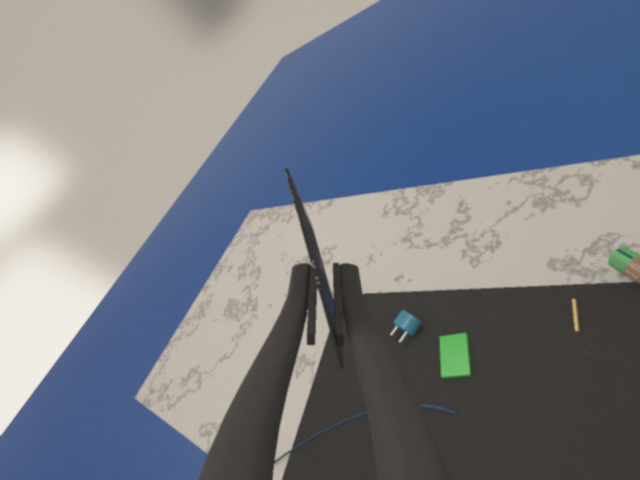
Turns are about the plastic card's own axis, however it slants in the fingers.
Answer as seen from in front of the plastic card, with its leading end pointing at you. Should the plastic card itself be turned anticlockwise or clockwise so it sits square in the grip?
Anticlockwise
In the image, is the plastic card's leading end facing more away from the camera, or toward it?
Away
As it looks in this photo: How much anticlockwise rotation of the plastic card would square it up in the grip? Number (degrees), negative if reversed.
-16
